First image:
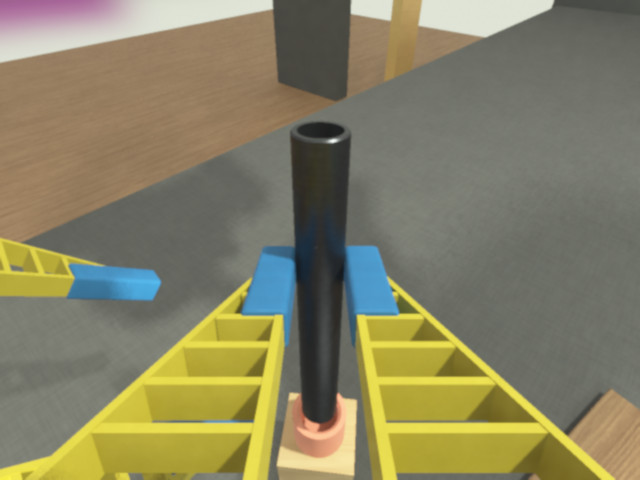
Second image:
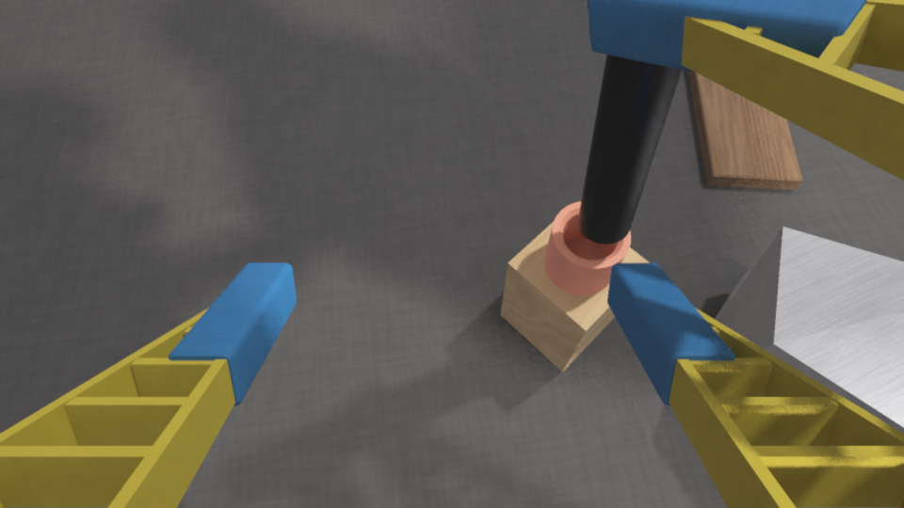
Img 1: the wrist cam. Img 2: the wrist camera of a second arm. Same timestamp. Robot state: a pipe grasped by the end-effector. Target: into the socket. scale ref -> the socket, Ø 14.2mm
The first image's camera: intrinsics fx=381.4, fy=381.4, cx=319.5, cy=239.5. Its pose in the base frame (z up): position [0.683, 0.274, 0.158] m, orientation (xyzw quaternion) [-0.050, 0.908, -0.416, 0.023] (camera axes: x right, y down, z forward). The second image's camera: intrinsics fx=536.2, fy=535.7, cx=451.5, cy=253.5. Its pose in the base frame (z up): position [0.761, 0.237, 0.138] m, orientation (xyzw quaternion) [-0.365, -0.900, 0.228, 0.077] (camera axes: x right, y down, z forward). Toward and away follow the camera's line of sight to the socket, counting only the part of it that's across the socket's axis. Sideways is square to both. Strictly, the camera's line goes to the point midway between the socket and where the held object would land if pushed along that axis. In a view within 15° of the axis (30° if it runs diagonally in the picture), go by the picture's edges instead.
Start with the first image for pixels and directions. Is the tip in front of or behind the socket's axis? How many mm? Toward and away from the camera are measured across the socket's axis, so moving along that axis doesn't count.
in front, 1.9 mm
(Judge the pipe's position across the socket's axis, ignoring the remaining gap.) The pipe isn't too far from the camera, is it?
No, it isn't.
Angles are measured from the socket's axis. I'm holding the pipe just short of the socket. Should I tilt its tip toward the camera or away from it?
Away from the camera.
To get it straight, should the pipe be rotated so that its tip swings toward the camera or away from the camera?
Away from the camera
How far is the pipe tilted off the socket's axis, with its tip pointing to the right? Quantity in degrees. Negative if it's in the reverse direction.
-0.2
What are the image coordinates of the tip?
[319, 406]
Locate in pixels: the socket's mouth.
[319, 411]
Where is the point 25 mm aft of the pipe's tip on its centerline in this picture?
[319, 361]
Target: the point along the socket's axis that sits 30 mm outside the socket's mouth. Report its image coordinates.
[319, 366]
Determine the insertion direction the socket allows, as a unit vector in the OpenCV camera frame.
[0.00, 0.76, 0.65]
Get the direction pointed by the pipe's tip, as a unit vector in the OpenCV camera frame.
[0.00, 0.82, 0.58]
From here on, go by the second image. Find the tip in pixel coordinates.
[604, 222]
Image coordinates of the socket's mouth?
[591, 233]
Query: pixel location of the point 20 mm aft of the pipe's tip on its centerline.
[617, 168]
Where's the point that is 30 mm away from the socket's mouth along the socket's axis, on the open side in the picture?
[620, 161]
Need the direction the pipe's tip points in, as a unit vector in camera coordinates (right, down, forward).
[0.10, 0.52, 0.85]
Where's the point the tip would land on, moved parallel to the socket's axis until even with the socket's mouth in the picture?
[597, 237]
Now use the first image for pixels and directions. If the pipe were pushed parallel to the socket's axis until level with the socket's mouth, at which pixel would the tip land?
[319, 416]
